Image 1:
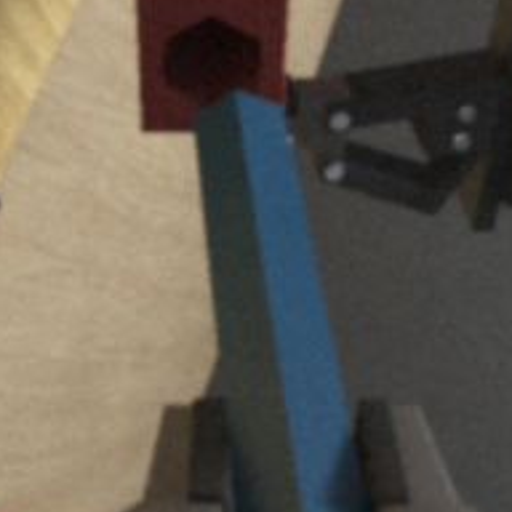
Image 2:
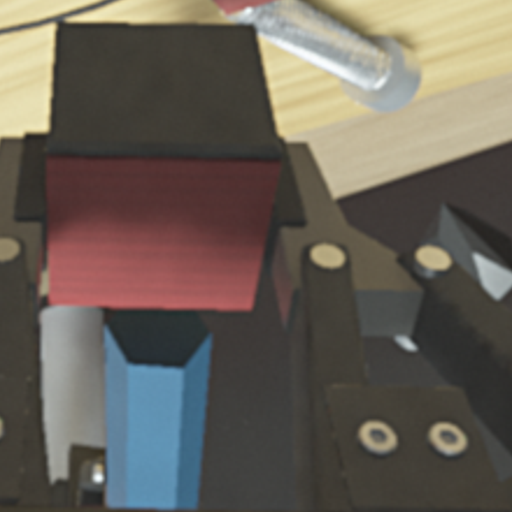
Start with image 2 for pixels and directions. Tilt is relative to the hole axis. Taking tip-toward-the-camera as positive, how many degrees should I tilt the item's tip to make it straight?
5 degrees
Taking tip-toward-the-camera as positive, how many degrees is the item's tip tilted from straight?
-5 degrees
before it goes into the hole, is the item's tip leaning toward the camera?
no
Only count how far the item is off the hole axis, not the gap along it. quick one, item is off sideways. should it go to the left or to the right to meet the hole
to the left
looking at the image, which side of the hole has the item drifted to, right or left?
right
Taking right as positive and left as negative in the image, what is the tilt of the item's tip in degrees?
-2°
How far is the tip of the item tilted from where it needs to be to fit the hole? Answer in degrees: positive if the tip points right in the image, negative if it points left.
-2°
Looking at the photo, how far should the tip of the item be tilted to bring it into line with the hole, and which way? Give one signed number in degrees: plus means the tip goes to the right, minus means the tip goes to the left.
2°
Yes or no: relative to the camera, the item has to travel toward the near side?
No
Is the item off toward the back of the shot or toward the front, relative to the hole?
Toward the front
